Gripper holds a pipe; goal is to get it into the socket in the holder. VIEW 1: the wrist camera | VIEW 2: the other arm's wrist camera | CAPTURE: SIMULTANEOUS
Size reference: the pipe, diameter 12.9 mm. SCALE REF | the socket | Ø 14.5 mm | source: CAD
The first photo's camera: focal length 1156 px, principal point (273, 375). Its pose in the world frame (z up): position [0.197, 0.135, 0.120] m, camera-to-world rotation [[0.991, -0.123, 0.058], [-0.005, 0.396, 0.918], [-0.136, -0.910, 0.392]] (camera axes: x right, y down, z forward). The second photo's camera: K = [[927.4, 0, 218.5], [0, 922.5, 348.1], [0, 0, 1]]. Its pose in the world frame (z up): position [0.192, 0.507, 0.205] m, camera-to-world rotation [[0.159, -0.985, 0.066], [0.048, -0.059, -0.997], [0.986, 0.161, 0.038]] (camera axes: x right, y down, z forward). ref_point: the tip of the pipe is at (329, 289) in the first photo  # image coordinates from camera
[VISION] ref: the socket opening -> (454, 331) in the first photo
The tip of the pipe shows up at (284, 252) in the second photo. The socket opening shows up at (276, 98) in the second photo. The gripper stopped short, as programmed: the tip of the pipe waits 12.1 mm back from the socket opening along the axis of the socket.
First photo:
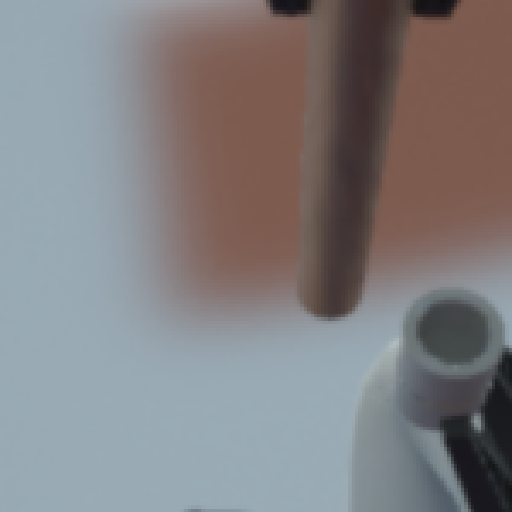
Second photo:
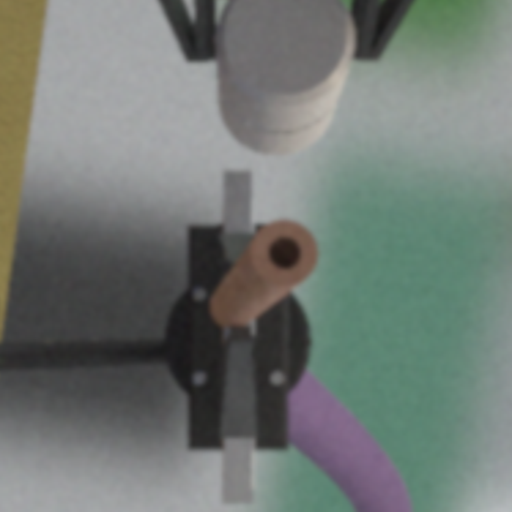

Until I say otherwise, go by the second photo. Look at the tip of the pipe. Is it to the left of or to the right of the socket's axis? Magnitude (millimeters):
right, 7.3 mm
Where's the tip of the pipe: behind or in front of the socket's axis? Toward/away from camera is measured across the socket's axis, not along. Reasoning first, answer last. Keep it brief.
The second photo: tip at (284, 252), socket at (276, 98)
The first photo: tip at (329, 289), socket at (454, 331)
Let g be the gap along the axis, d the offset away from the second photo's camera, and s the offset to the right in the second photo
s ≈ 7.3 mm
In the second photo it looks 27.8 mm out along the axis: 0.33 g - 0.94 d + 0.06 s = 27.8
In the first photo it looks 1.6 mm out along the axis: 0.5 g + 0.41 d + 0.76 s = 1.6
Solving: g = 12.4 mm, d = -24.8 mm
Answer: in front
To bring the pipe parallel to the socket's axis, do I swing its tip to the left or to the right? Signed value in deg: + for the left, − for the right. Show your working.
Tip at (284, 252)
50 mm back along its center line: (251, 286)
If it were straight, that would be at (273, 288)
The difference has a component of 21.3 px to the left
At about 4.13 px/mm, that's 21.3 / 4.13 = 5.2 mm
Its tail end leans asin(5.2 / 50) = 6° that way, so its tip points to the right
Answer: 6
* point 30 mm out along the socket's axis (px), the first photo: (477, 250)
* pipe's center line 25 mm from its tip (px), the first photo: (336, 228)
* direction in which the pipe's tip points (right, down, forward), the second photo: [0.09, -0.06, -0.99]
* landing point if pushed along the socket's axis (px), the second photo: (288, 241)
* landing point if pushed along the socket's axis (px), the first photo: (327, 320)
